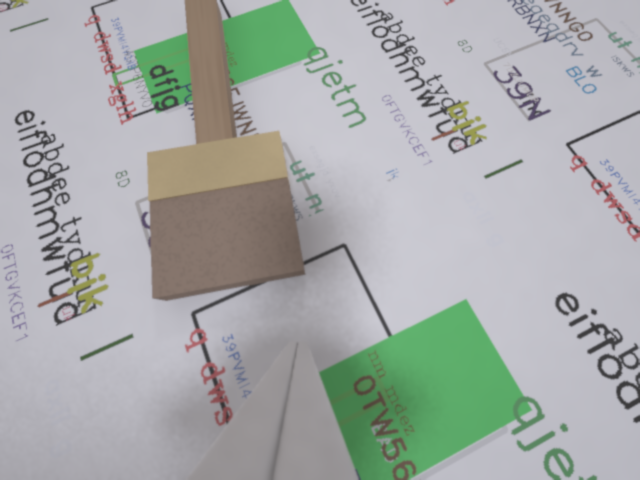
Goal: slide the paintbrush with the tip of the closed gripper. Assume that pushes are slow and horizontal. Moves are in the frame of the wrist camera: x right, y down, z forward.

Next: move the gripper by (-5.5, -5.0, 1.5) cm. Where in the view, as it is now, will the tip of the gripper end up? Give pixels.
(182, 239)

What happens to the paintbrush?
It slides, and turns clockwise by about 15° (seen from above).

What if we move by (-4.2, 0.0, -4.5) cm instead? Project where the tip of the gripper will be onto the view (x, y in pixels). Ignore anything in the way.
(126, 431)
